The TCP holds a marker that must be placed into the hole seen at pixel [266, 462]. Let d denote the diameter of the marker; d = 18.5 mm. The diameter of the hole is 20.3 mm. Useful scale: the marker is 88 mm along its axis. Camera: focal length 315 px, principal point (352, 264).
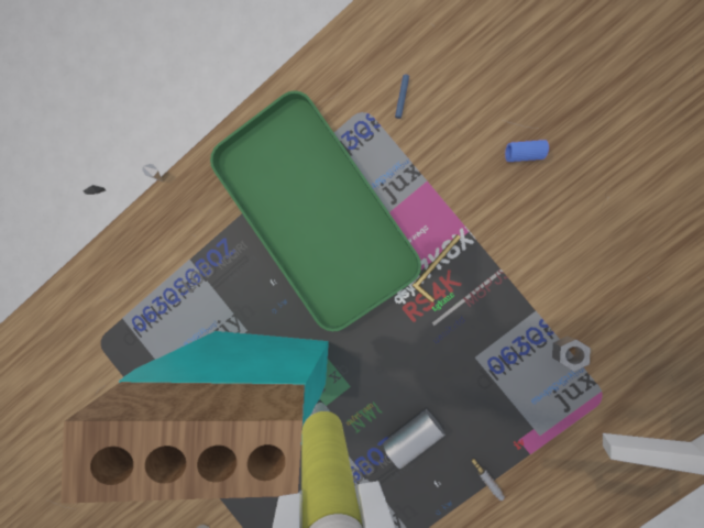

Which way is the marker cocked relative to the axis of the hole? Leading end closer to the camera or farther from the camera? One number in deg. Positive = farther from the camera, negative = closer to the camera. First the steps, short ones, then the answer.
Leading end at (319, 401)
50 mm back along its center line: (326, 468)
If it were straight, that would be at (323, 463)
The difference has a component of 4.7 px farther from the camera
At about 2.54 px/mm, that's 4.7 / 2.54 = 1.9 mm
Its tail end leans asin(1.9 / 50) = 2° that way, so its leading end points closer to the camera
Final answer: -2

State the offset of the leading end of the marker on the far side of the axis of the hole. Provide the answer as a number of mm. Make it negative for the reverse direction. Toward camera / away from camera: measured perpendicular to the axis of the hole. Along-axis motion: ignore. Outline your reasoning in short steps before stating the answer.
Leading end at (319, 401), hole at (266, 462)
Gap along the axis ≈ 1.3 mm
Pushed straight in, it lands at (319, 400)
Its miss has a component of 64.0 px closer to the camera
Scale that way ≈ 1.81 px/mm
Offset = 64.0 / 1.81 = 35.4 mm
Final answer: -35.4

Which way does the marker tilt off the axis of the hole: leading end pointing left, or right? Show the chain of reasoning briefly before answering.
Leading end at (319, 401)
50 mm back along its center line: (326, 468)
If it were straight, that would be at (323, 463)
The difference has a component of 3.5 px right
At about 2.59 px/mm, that's 3.5 / 2.59 = 1.4 mm
Its tail end leans asin(1.4 / 50) = 2° that way, so its leading end points left
Final answer: Left

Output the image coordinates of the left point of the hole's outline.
(247, 462)

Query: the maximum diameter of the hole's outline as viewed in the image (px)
39 px

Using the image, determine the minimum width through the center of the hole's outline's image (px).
36 px

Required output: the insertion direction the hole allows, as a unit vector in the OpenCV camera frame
[-0.13, -0.05, 0.99]

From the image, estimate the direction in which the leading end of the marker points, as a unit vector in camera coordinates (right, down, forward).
[-0.15, -0.09, 0.98]

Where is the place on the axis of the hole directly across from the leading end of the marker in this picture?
(266, 464)
